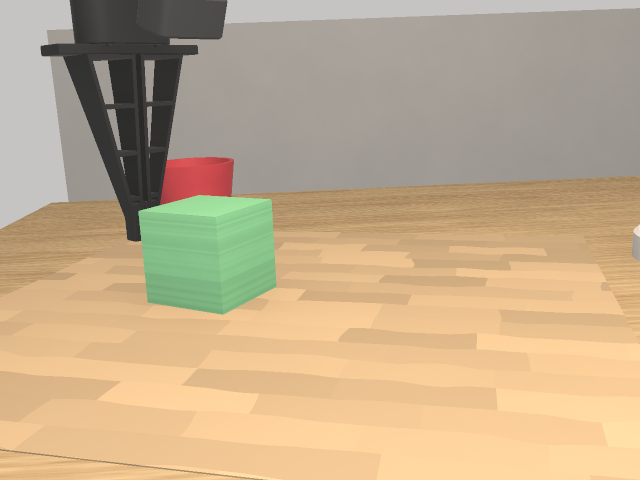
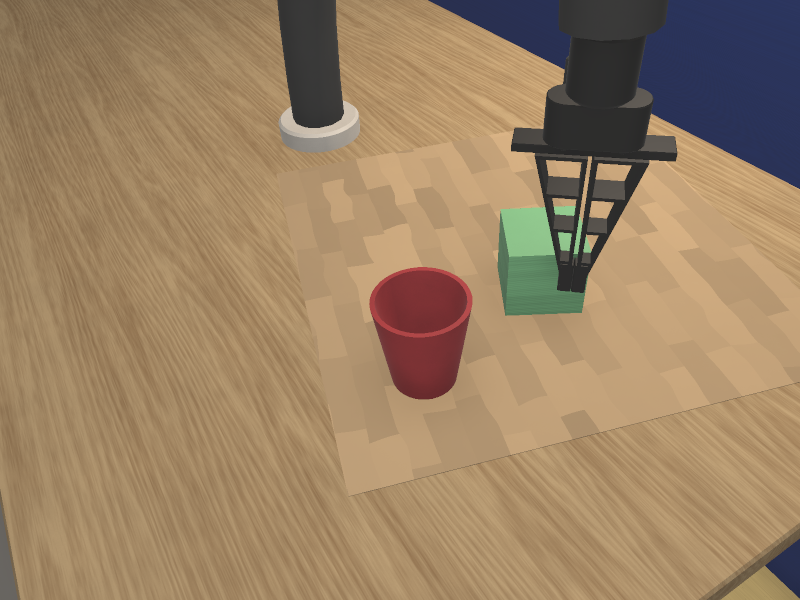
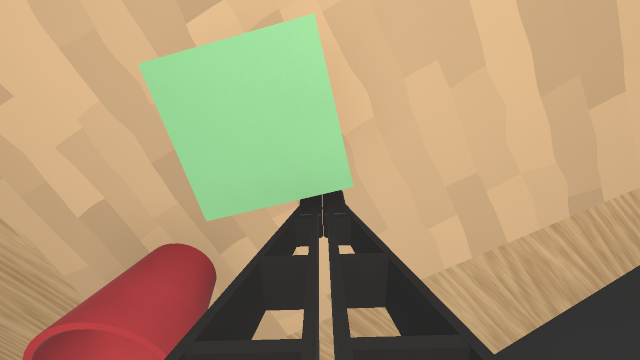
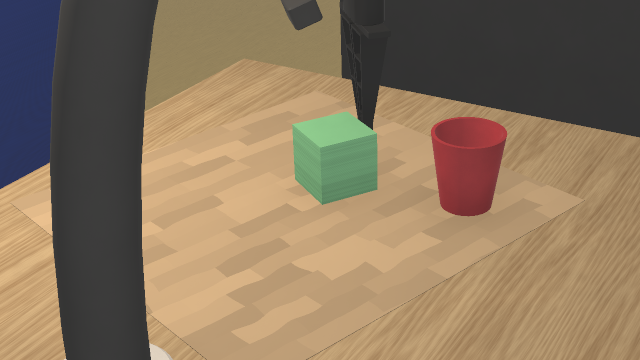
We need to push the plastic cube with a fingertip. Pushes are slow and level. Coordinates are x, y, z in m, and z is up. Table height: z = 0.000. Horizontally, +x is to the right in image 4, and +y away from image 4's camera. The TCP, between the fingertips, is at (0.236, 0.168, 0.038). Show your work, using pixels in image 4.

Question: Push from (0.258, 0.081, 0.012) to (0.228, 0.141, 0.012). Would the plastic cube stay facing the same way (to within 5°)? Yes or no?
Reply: Center of mass: (334, 157)
Path: (394, 199) to (359, 170)
Looking along the push, its line passes 0.023 m right of the center of mass.
Pushing on the right turns it counterclockwise.
Answer: No
